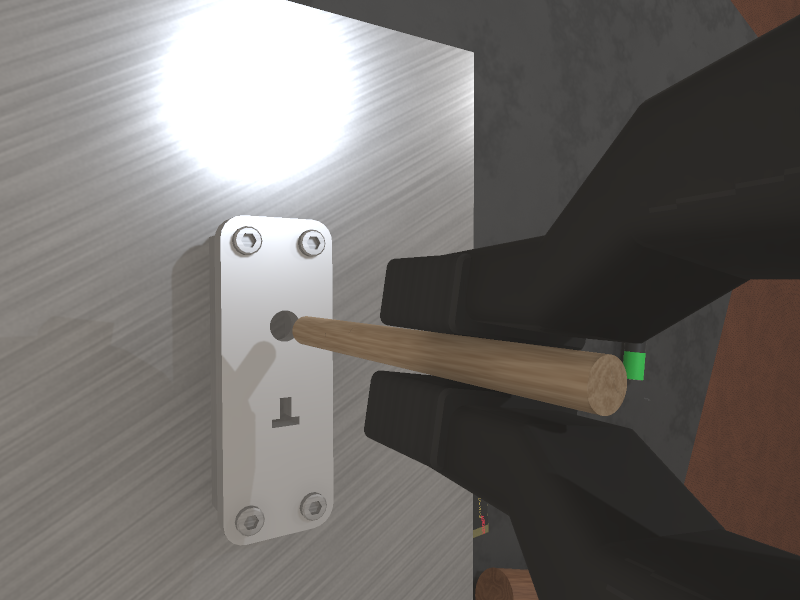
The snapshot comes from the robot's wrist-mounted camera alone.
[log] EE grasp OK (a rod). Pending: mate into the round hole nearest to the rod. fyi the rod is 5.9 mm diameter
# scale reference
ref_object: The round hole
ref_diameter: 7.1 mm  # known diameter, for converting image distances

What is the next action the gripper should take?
It's lined up and straight, so push it straight in.
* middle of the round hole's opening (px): [285, 326]
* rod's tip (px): [306, 330]
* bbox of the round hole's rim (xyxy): [270, 310, 299, 341]
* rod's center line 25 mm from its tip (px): [364, 340]
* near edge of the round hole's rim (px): [270, 323]
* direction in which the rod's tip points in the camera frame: [-0.53, -0.02, 0.85]
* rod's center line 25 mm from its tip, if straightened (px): [363, 340]
